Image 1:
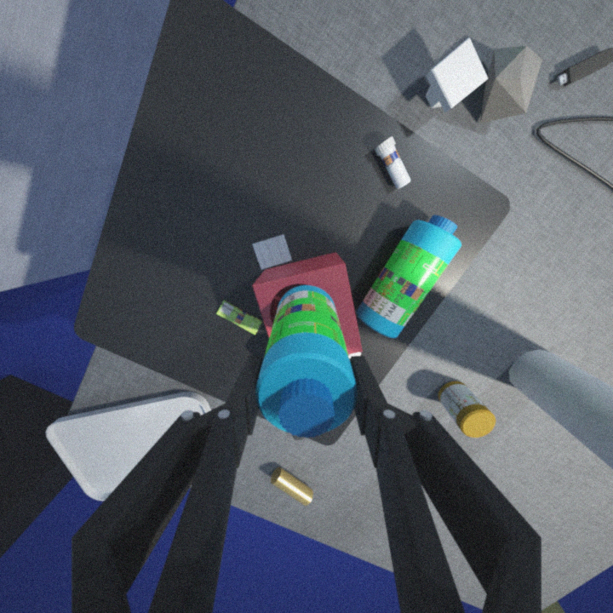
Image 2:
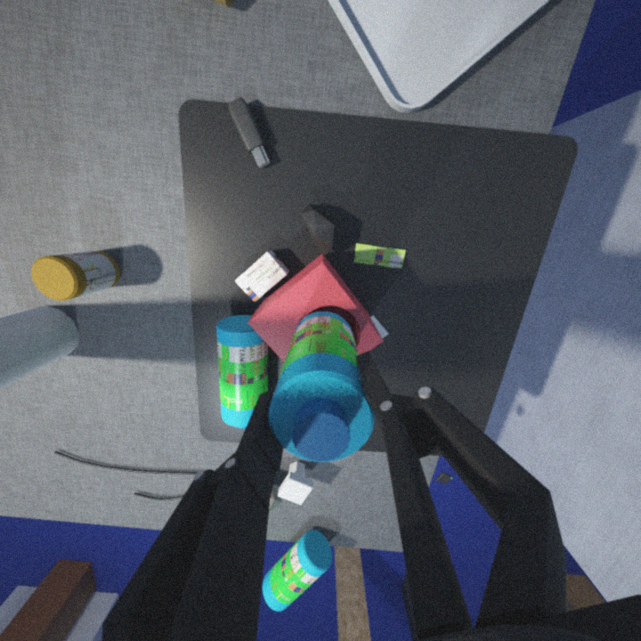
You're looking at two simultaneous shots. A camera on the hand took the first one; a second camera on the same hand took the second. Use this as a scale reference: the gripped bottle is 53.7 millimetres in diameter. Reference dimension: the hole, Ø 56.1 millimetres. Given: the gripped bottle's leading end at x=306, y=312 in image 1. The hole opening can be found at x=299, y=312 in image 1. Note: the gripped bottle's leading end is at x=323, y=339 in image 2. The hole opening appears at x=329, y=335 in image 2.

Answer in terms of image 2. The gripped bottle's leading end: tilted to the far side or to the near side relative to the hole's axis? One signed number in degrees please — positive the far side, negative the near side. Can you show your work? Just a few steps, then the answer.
Leading end at x=323, y=339
50 mm back along its center line: x=322, y=362
If it were straight, that would be at x=324, y=365
The difference has a component of 2.7 px to the near side
At about 1.22 px/mm, that's 2.7 / 1.22 = 2.2 mm
Its rear end leans asin(2.2 / 50) = 3° that way, so its leading end points to the far side
Answer: +3
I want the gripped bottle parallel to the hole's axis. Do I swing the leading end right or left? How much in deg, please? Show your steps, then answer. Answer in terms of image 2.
Leading end at x=323, y=339
50 mm back along its center line: x=322, y=362
If it were straight, that would be at x=324, y=365
The difference has a component of 1.1 px left
At about 1.36 px/mm, that's 1.1 / 1.36 = 0.8 mm
Its rear end leans asin(0.8 / 50) = 1° that way, so its leading end points right
Answer: 1 degree left
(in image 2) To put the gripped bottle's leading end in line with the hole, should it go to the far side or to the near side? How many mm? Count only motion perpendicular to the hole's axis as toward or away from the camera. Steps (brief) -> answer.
Image 2: leading end at x=323, y=339, hole at x=329, y=335
Image 1: leading end at x=306, y=312, hole at x=299, y=312
Let g be the gap along the axis, d the offset away from image 2's camera, and s the offset to the right in image 2
s ≈ -6.0 mm
In image 2 it looks 3.4 mm out along the axis: 0.37 g + 0.93 d + 0.03 s = 3.4
In image 1 it looks -0.9 mm out along the axis: 0.34 g - 0.9 d - 0.27 s = -0.9
Solving: g = 1.4 mm, d = 3.3 mm
Answer: 3.3 mm to the near side
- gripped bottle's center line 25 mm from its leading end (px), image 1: x=306, y=323
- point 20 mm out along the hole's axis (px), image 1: x=298, y=320
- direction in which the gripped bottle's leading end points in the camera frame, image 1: [0.00, -0.36, 0.93]
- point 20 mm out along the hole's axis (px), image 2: x=330, y=343
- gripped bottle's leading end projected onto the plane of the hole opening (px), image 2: x=323, y=338
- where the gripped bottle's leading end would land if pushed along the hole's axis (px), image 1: x=306, y=311
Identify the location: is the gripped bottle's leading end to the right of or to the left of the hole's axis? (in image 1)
right
